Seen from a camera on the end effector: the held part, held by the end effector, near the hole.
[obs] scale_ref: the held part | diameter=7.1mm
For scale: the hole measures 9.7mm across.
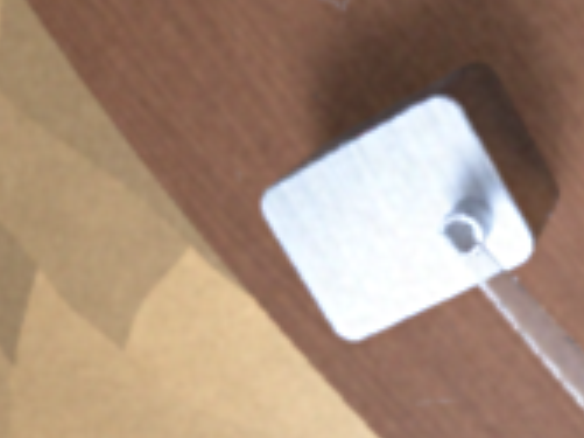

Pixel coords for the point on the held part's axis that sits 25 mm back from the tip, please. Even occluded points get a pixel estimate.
(481, 263)
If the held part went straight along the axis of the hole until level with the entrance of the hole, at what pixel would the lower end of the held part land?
(458, 220)
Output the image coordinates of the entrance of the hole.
(460, 237)
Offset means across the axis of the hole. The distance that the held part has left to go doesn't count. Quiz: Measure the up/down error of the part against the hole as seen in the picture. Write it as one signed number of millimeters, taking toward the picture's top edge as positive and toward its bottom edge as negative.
+4.6 mm
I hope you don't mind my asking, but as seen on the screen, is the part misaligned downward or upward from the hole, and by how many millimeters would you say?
Upward, 4.6 mm
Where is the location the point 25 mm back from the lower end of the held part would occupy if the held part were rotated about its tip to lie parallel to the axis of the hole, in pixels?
(423, 269)
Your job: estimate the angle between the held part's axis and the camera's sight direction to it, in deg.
24.9 deg
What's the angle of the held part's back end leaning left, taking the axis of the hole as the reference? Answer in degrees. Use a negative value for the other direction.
-31.9
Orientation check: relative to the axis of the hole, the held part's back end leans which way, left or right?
Right
